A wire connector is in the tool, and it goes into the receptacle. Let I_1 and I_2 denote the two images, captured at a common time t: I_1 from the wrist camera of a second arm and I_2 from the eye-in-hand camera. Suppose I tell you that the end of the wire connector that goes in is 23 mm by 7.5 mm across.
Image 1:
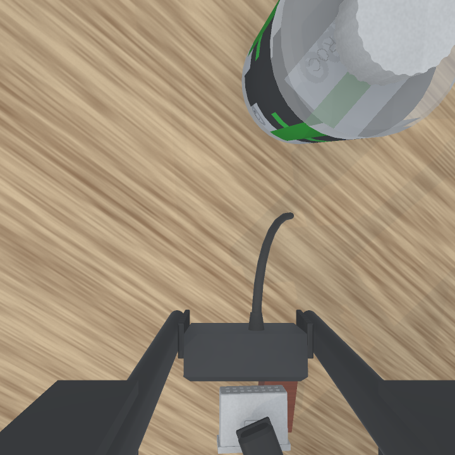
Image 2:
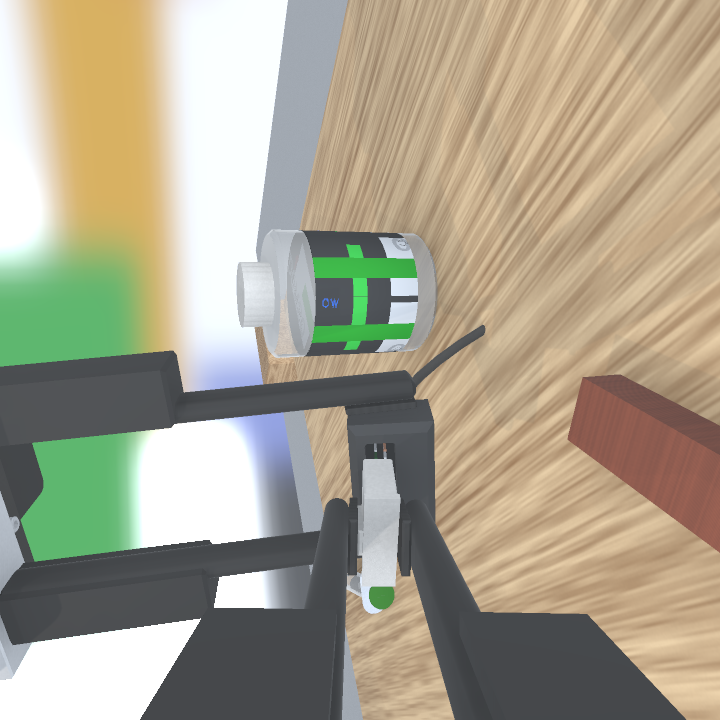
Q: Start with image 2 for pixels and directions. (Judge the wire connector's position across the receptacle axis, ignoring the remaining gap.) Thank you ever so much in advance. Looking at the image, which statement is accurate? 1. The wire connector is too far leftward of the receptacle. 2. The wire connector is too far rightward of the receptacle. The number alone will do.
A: 1

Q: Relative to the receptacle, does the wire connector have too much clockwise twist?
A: Yes.

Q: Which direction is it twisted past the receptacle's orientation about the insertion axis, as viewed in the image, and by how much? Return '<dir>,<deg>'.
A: clockwise,5

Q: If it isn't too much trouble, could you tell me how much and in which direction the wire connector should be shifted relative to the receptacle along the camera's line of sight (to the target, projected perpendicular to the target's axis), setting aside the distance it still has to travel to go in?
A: 1.6 mm toward the camera
